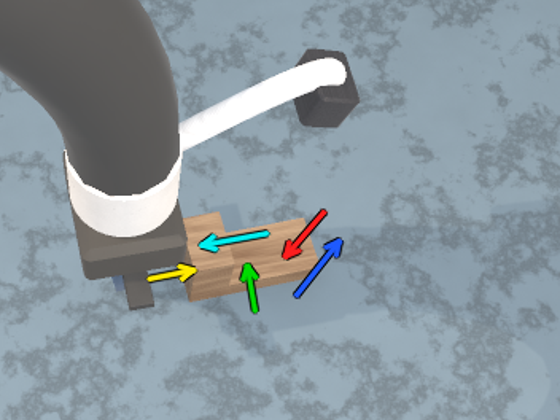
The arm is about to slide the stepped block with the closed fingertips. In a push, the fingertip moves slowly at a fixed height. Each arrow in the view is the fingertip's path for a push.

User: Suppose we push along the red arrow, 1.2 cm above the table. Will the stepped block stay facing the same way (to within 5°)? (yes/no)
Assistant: no
